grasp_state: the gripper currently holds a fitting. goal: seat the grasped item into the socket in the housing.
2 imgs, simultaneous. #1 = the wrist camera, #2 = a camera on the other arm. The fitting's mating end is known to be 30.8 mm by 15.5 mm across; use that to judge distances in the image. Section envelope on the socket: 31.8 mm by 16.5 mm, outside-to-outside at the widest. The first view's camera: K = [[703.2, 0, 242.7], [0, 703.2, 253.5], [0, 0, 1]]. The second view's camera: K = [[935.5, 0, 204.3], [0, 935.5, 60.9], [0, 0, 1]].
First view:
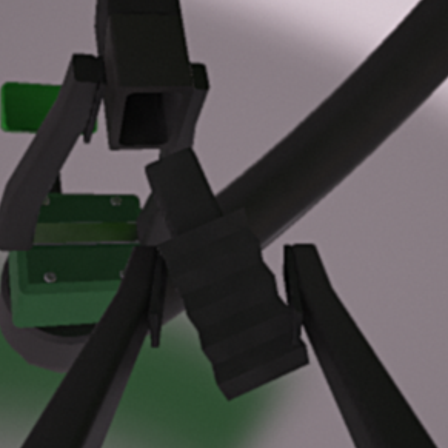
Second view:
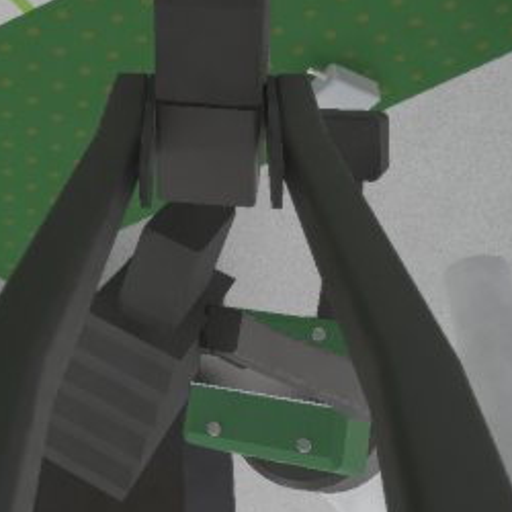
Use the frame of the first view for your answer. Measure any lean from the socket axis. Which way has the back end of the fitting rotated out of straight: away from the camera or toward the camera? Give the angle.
Away from the camera, 11°
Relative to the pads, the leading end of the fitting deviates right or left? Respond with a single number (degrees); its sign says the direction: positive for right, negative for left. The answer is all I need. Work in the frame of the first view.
-23
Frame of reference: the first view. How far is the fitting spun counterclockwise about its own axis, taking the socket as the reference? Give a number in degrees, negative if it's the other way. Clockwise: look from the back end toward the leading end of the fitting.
14
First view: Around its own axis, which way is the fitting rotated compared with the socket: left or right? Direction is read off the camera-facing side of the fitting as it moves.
left
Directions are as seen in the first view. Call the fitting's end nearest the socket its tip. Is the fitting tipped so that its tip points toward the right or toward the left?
Its tip points toward the left.
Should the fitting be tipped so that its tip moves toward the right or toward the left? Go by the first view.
Its tip should move toward the right.
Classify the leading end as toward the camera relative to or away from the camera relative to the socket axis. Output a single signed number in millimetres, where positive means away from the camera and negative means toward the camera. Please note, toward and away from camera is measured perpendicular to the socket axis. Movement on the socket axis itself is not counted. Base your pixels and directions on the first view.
3.4
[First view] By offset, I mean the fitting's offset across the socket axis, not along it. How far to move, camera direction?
3.4 mm toward the camera.
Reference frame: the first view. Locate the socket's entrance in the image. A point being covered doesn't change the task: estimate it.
(149, 120)
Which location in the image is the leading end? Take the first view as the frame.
(169, 168)
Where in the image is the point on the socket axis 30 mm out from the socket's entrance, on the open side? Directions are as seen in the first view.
(161, 210)
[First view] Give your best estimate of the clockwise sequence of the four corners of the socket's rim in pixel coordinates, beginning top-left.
(126, 92), (184, 91), (168, 144), (117, 146)
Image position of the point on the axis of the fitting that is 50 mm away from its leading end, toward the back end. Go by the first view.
(236, 318)
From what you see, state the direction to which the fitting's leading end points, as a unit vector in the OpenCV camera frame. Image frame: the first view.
[-0.41, -0.91, 0.09]
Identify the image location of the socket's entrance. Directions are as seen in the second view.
(215, 159)
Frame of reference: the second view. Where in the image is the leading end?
(193, 215)
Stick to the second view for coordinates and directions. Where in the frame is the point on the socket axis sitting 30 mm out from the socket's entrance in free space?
(213, 260)
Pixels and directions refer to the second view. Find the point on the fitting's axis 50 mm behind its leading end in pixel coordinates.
(133, 375)
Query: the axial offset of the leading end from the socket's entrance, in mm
15.1 mm
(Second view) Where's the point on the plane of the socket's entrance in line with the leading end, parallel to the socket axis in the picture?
(193, 163)
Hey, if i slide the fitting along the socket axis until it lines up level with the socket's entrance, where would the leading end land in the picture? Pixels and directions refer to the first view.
(163, 124)
